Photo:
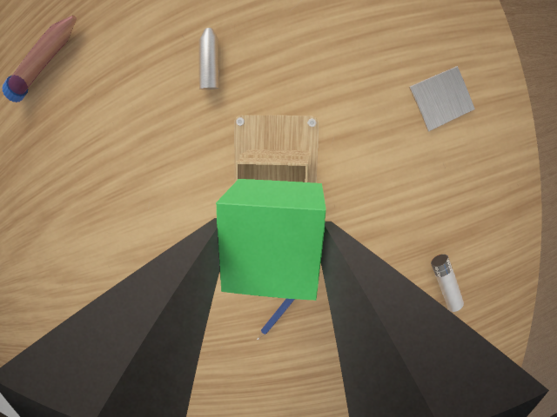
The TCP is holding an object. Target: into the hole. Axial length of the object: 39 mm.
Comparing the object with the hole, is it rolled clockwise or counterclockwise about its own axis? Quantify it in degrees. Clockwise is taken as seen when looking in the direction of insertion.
clockwise, 1°

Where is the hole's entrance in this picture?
[270, 197]

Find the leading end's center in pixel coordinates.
[278, 219]

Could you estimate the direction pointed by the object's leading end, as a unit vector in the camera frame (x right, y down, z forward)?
[0.11, -0.32, 0.94]

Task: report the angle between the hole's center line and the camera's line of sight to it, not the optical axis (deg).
16°

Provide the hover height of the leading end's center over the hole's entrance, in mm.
36 mm

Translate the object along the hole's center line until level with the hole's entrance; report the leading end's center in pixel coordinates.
[283, 201]

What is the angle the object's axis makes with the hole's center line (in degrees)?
3°
